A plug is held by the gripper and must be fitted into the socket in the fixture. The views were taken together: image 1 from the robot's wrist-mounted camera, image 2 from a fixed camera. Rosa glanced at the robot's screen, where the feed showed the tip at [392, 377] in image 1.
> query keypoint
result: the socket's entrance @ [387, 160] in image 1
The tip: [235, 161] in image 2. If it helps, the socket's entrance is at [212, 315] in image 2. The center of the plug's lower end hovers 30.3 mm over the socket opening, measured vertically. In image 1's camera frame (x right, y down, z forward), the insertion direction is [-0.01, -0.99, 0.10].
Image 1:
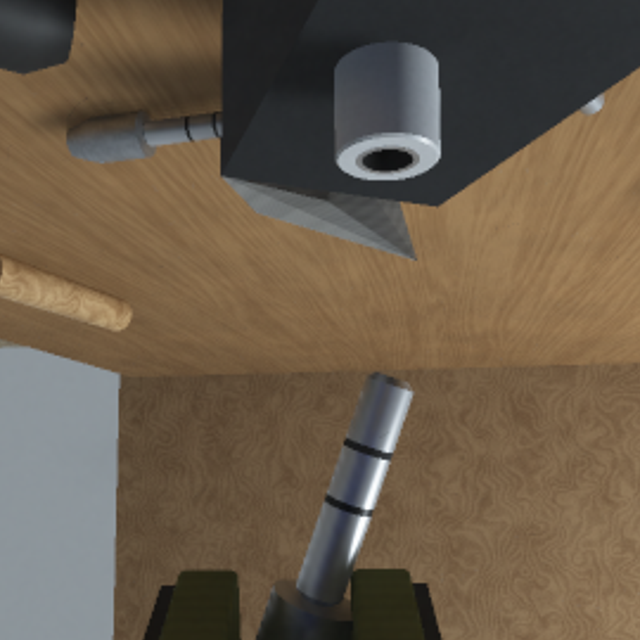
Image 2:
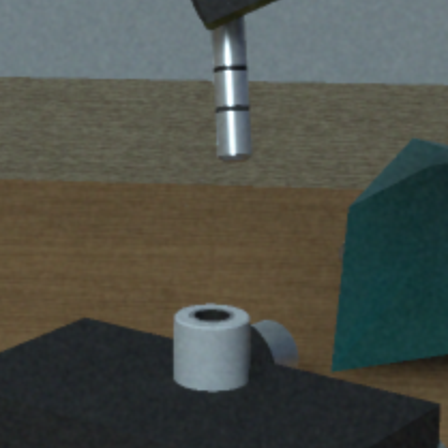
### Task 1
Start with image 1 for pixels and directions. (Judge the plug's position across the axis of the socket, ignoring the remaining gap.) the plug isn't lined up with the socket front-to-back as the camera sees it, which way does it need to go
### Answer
back, away from the camera

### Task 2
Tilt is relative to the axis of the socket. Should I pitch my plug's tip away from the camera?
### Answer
Yes.

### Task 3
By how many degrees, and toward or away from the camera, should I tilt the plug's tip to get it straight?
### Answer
7 degrees, away from the camera.

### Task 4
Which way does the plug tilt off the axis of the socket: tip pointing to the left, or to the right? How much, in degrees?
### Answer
20 degrees right

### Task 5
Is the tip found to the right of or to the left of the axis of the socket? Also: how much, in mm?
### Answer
0.2 mm right

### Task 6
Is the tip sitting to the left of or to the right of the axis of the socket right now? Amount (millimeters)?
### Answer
0.2 mm right

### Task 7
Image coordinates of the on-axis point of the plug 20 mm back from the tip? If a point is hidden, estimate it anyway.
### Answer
[341, 525]

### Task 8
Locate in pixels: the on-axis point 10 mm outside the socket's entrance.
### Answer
[388, 231]

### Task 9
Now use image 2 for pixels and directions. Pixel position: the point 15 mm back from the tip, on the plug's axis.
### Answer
[230, 81]

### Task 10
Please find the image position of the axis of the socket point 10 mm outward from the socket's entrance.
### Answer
[212, 265]

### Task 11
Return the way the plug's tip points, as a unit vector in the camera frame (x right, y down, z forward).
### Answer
[0.04, 1.00, -0.09]

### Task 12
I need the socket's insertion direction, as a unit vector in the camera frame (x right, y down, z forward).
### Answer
[0.02, 0.96, 0.27]

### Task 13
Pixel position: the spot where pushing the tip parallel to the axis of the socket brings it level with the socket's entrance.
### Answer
[232, 317]

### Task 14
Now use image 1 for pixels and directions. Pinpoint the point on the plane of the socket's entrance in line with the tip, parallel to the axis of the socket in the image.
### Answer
[388, 147]

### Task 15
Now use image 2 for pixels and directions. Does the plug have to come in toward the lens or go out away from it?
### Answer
out

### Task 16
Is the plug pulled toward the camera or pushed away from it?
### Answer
pulled

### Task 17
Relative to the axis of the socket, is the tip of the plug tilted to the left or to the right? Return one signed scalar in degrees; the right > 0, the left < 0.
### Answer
4
